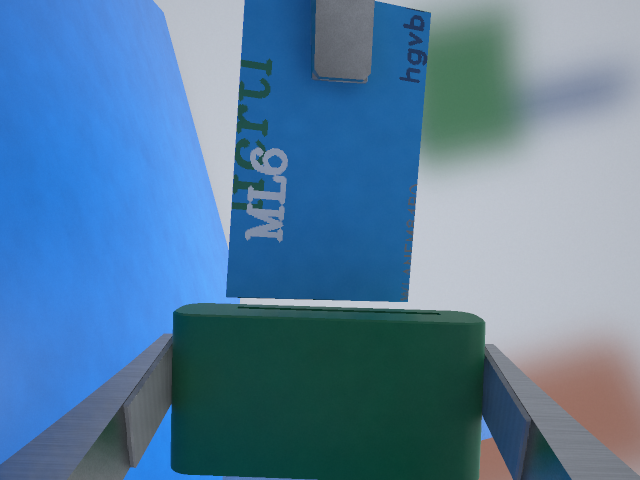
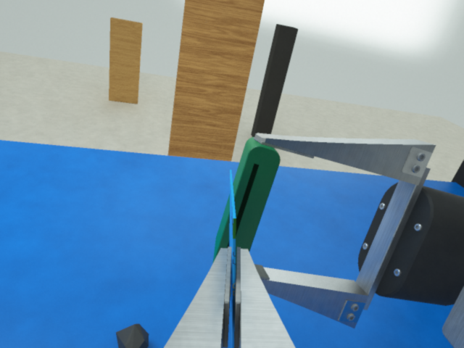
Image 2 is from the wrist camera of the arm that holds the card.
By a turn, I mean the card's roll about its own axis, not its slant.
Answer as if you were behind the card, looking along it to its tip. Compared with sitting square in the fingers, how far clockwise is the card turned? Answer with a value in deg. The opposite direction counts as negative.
-2
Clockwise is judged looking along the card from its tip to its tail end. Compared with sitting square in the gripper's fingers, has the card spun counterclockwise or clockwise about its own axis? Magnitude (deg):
2° clockwise
